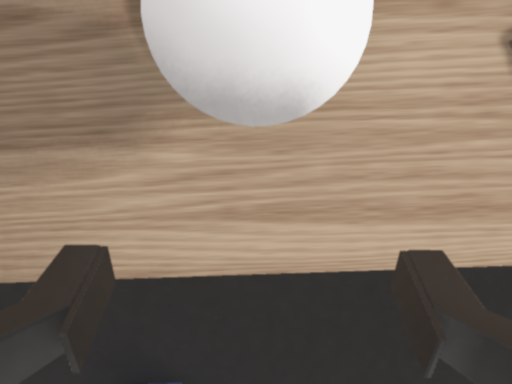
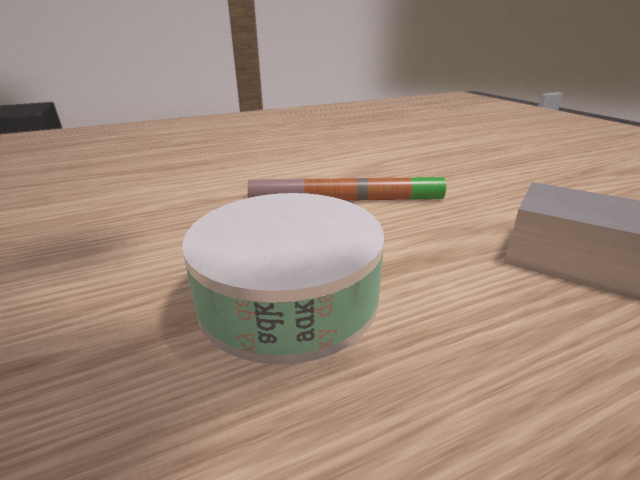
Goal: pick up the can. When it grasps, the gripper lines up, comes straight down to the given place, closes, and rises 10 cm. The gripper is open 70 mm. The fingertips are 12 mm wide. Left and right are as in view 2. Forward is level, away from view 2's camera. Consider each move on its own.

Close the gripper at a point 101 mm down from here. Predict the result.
It slips out as the fingers close.

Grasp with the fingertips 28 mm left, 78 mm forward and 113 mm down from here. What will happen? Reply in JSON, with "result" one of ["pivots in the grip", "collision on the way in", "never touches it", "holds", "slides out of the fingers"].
{"result": "slides out of the fingers"}

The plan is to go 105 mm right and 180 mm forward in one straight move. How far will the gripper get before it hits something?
All the way
